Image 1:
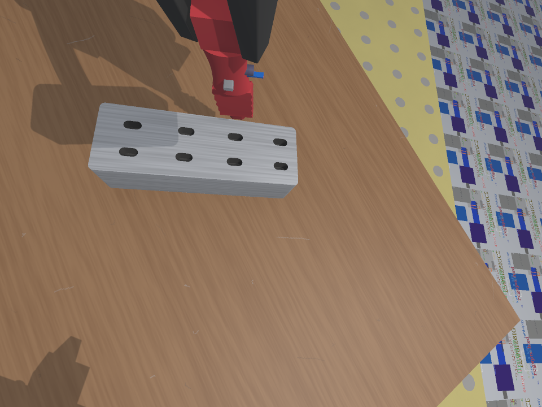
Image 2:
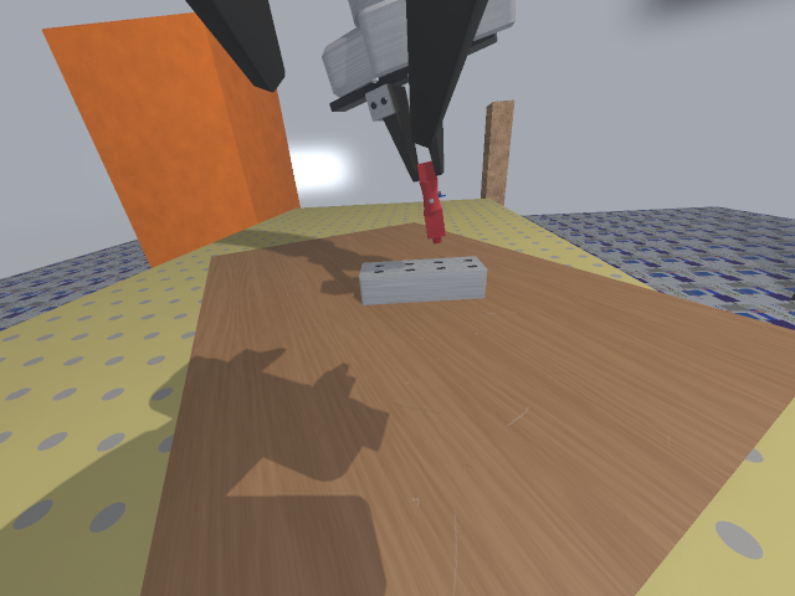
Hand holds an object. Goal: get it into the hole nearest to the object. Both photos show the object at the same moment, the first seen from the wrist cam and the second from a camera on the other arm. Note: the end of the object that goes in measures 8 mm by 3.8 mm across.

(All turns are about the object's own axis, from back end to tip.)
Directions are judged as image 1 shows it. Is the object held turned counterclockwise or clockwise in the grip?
counterclockwise
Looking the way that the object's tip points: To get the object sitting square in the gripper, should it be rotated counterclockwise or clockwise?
clockwise
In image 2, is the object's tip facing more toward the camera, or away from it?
away
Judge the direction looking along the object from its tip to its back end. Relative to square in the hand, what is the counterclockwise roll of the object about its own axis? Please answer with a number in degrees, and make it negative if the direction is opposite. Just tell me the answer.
-18.2
